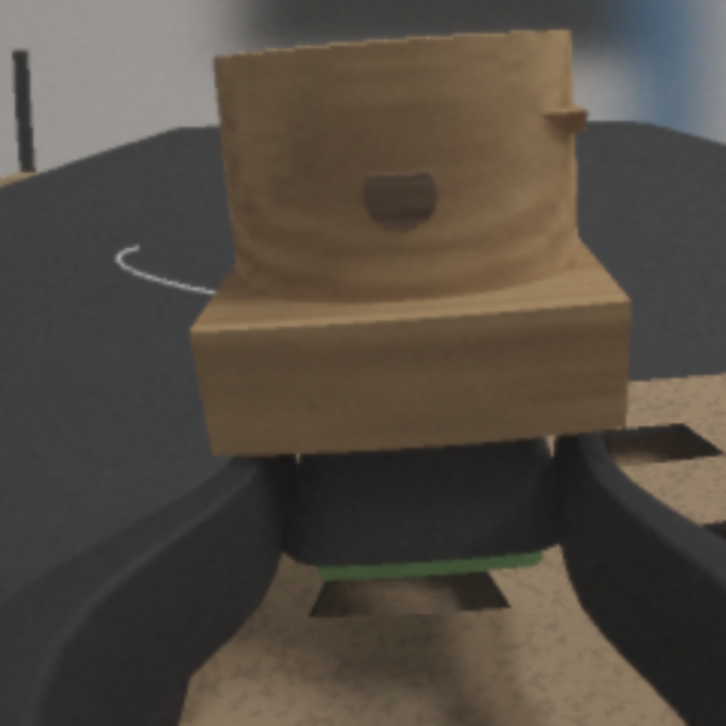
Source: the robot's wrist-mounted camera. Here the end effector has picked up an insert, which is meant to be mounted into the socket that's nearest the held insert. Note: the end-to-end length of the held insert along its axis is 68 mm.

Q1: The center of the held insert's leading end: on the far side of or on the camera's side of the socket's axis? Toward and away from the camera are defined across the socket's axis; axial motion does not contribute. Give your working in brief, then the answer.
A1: Tip at [428, 541], socket at [408, 581]
Gap along the axis ≈ 12.7 mm
Pushed straight in, it lands at [428, 608]
Its miss has a component of 26.9 px towards the camera
Scale that way ≈ 4.02 px/mm
Offset = 26.9 / 4.02 = 6.7 mm
So: Camera's side
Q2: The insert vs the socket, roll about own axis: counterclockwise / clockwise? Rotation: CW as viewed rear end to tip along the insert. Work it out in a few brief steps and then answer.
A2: Across its tip, its midline runs from [330, 546] to [526, 533]
Matched to the socket, that would run from [330, 549] to [525, 530]
So it's rolled about 3° clockwise
So: Clockwise
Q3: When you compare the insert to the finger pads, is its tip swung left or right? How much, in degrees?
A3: Right, 4°
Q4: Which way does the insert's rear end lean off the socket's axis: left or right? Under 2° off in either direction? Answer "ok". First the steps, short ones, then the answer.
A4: Tip at [428, 541]
50 mm back along its center line: [402, 192]
If it were straight, that would be at [427, 188]
The difference has a component of 25.1 px left
At about 8.47 px/mm, that's 25.1 / 8.47 = 3.0 mm
Its rear end leans asin(3.0 / 50) = 3° that way, so its tip points right
So: Left
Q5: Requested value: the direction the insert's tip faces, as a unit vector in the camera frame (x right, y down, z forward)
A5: [0.07, 0.97, 0.25]
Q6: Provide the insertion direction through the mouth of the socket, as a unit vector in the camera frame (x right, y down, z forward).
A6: [0.01, 0.98, 0.21]
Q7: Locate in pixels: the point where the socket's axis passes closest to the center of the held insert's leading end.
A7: [406, 516]
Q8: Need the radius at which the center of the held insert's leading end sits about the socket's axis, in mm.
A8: 7.4 mm
